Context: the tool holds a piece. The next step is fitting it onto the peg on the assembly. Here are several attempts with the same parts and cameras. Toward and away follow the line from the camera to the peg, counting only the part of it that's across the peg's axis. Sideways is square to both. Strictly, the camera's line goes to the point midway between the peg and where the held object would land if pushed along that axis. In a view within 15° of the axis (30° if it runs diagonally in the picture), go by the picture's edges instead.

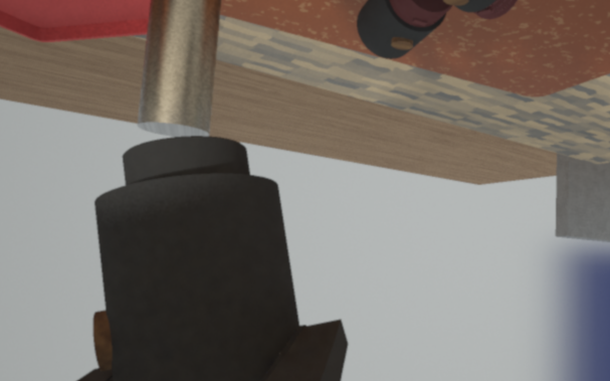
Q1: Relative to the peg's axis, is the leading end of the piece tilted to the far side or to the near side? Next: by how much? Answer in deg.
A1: far side, 8°
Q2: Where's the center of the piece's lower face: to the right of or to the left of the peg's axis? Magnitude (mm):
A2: right, 2.6 mm
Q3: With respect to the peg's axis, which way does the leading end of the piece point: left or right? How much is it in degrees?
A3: left, 11°
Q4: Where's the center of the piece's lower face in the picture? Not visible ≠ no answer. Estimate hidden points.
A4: (187, 153)

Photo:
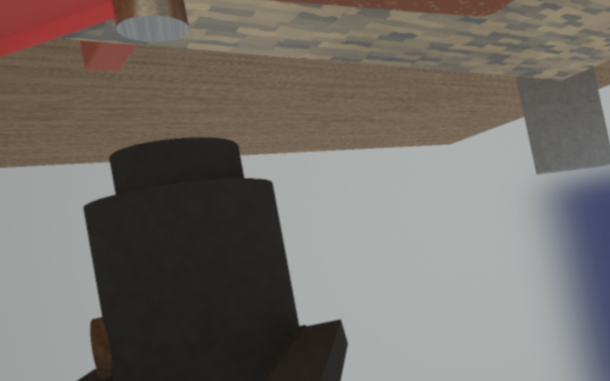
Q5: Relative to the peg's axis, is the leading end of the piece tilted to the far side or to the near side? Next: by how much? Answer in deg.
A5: 0°
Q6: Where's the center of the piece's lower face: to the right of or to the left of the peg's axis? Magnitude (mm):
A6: 0.0 mm
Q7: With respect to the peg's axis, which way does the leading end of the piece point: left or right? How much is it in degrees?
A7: 0°
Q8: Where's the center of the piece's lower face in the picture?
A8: (176, 151)

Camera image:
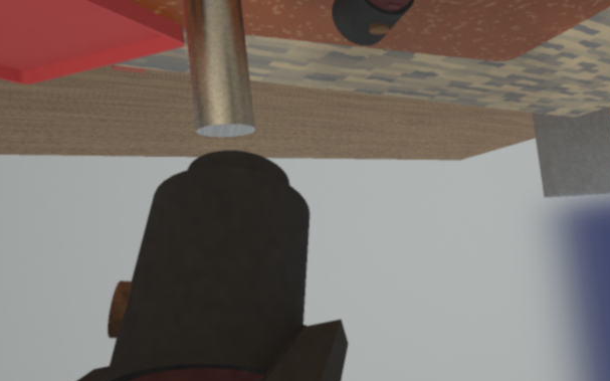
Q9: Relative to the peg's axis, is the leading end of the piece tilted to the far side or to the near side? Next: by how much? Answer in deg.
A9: far side, 28°
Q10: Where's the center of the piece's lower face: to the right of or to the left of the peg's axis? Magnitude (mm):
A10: right, 1.6 mm
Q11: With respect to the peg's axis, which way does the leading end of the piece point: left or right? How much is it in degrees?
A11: right, 11°
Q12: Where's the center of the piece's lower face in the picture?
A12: (239, 180)

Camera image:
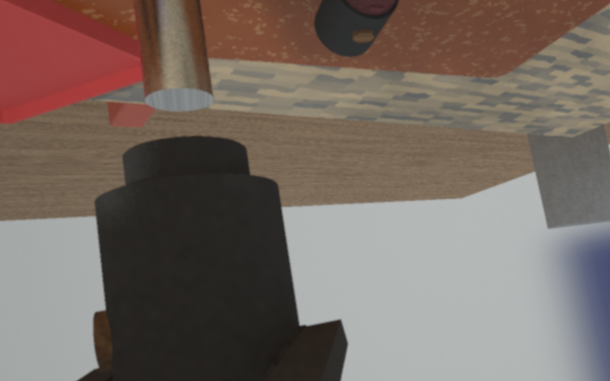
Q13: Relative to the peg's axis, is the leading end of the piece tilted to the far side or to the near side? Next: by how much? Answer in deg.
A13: 0°
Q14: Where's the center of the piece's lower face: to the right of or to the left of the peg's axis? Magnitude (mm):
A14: 0.0 mm
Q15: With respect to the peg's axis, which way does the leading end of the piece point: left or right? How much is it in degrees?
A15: 0°
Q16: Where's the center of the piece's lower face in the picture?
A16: (187, 153)
